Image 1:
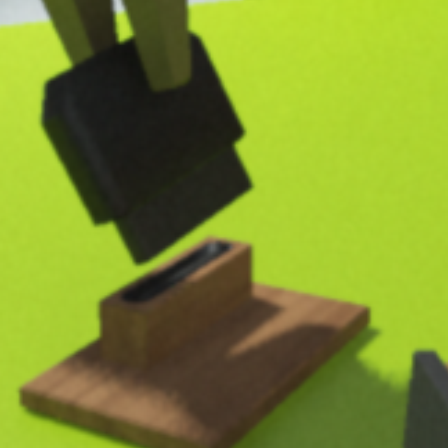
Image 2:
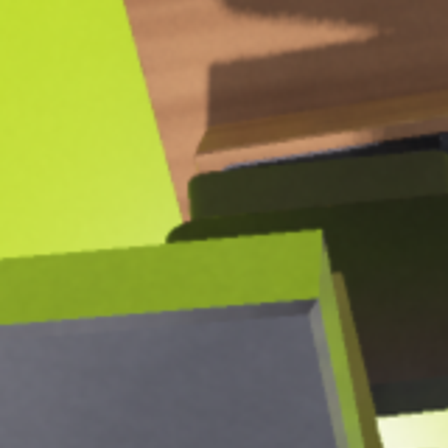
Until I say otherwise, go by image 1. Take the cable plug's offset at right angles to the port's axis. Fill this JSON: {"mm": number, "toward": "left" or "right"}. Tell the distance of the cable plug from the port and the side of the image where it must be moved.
{"mm": 3.6, "toward": "left"}
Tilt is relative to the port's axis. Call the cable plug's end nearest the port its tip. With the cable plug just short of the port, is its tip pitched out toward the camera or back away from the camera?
Out toward the camera
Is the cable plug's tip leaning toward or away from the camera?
It's leaning toward the camera.
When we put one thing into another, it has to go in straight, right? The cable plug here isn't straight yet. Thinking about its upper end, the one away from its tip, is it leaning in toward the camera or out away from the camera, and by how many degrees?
Out away from the camera, 9.7 degrees.
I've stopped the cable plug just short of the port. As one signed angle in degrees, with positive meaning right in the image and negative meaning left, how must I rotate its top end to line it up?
25.5°
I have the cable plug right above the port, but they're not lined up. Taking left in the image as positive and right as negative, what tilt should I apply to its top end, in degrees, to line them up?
-25.5°
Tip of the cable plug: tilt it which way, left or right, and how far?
25.5° to the left
